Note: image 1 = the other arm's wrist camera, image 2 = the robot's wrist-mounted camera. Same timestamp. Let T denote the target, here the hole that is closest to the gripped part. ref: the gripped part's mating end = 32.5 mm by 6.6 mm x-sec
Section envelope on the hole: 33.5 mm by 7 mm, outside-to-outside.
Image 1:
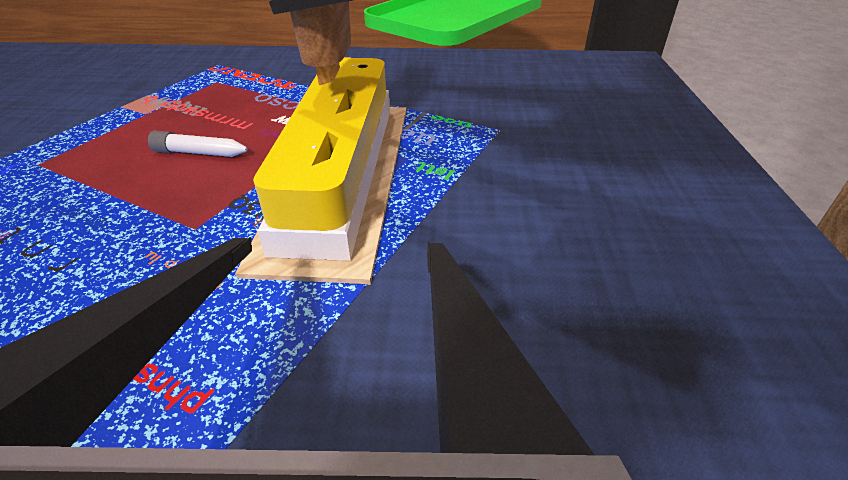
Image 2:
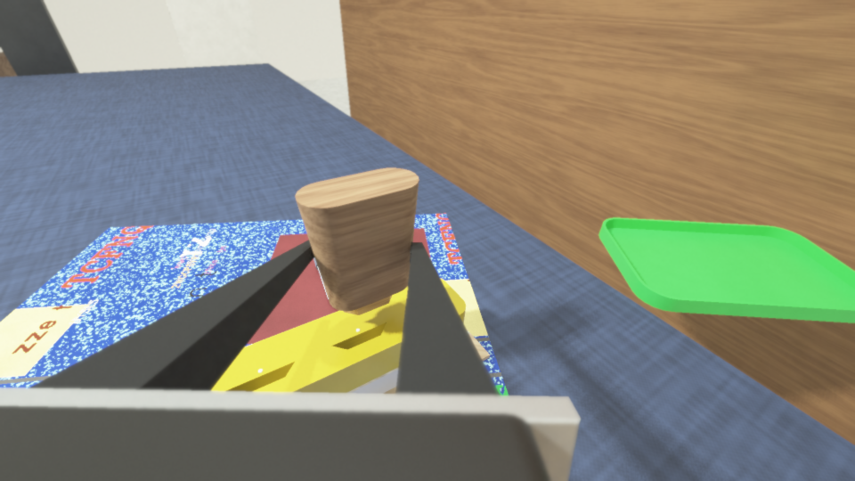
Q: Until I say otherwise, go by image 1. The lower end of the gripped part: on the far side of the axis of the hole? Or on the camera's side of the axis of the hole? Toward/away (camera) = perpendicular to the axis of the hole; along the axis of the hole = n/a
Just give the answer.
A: far side

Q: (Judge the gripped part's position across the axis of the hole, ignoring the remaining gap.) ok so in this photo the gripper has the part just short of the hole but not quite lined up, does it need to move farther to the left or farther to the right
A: farther to the right

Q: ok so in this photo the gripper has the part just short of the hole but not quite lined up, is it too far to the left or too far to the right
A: too far to the left

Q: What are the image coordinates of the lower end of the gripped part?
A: [331, 74]

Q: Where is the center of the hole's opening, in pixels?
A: [347, 101]

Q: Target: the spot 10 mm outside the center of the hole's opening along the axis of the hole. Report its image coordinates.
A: [345, 83]

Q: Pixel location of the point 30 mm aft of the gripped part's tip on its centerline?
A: [322, 18]

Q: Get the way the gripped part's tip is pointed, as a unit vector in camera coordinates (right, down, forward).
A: [0.02, 0.76, 0.64]

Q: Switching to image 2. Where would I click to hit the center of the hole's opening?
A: [362, 337]

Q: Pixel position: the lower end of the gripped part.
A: [372, 306]

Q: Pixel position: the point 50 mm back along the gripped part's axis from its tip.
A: [365, 233]

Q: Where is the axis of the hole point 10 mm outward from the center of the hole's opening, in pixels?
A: [360, 325]

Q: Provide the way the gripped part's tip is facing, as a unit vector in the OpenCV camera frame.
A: [-0.02, 0.83, 0.56]

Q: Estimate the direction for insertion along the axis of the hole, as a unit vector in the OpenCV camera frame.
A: [-0.03, 0.82, 0.57]

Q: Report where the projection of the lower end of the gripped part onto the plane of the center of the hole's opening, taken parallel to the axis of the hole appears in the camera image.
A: [373, 318]

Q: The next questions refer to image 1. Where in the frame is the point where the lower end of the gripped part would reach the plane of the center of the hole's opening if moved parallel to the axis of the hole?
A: [333, 92]
